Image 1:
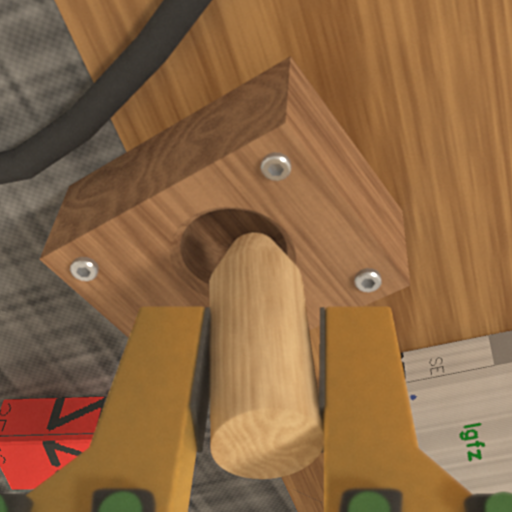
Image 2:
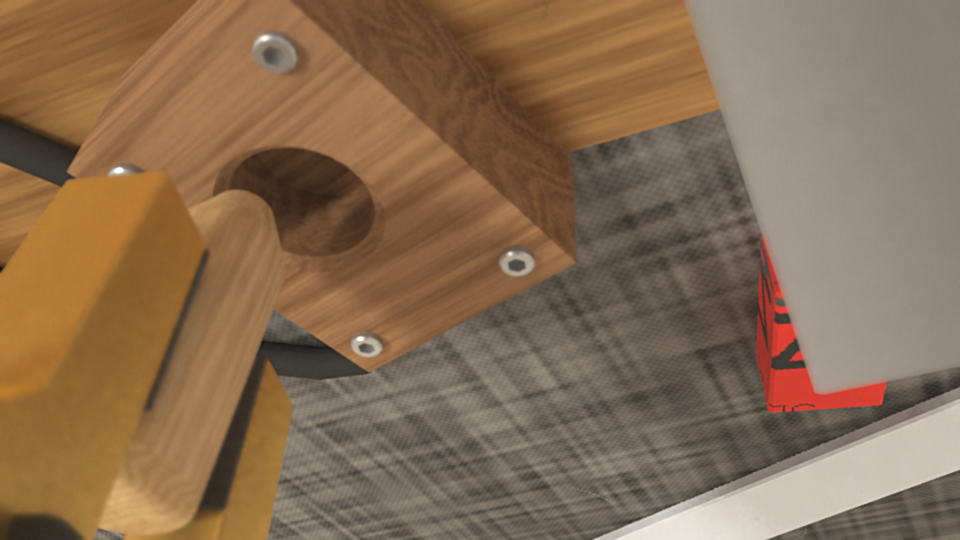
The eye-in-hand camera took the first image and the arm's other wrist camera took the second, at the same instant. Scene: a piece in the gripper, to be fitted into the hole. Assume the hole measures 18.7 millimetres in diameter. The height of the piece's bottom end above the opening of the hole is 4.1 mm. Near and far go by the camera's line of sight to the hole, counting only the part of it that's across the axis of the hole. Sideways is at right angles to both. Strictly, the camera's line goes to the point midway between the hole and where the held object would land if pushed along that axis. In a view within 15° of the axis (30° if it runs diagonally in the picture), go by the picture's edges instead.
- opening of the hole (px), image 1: [233, 257]
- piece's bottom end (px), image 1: [253, 250]
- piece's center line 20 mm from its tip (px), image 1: [259, 337]
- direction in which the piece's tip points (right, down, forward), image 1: [-0.12, -0.64, 0.76]
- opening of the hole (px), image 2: [299, 213]
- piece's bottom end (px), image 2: [243, 215]
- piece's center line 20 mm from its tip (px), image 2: [187, 330]
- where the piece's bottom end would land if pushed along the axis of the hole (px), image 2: [251, 192]
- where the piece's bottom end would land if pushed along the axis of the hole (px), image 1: [255, 234]
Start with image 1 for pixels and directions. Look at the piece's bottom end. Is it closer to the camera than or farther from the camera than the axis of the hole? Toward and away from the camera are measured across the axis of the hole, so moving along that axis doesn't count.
closer
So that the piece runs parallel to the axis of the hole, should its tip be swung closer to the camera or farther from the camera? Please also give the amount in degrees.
1° closer
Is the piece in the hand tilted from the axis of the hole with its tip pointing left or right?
left
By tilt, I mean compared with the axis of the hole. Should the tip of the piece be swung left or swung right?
It should be swung right.
